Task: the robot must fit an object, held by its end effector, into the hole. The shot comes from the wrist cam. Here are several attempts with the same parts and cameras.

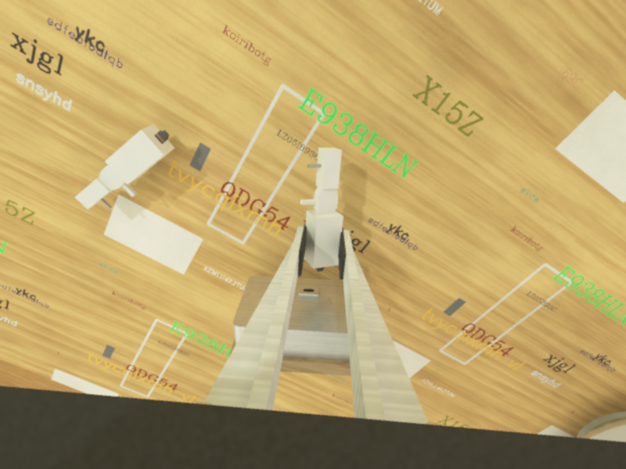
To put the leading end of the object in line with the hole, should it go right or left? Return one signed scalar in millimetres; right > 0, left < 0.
-4.8
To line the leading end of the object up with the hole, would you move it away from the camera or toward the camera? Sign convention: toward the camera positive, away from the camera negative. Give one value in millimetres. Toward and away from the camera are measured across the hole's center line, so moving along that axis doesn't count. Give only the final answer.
3.1
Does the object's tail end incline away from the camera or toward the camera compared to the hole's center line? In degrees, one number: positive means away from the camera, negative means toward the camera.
8

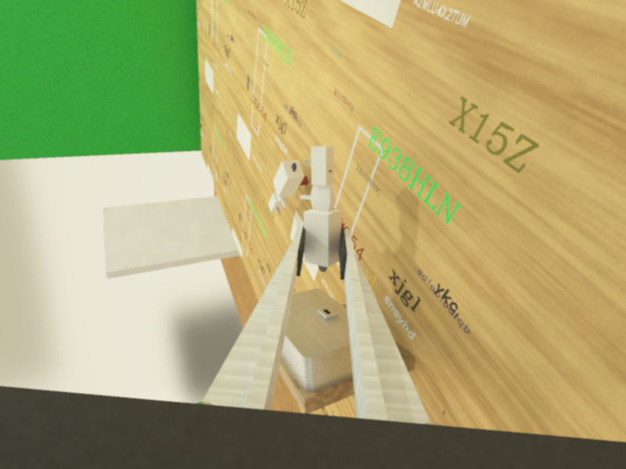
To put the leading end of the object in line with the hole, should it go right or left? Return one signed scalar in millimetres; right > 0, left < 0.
1.4
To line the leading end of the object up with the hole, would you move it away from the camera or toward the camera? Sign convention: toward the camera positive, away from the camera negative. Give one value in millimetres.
-2.1
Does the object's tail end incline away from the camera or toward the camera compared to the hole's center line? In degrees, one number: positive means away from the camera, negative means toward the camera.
1
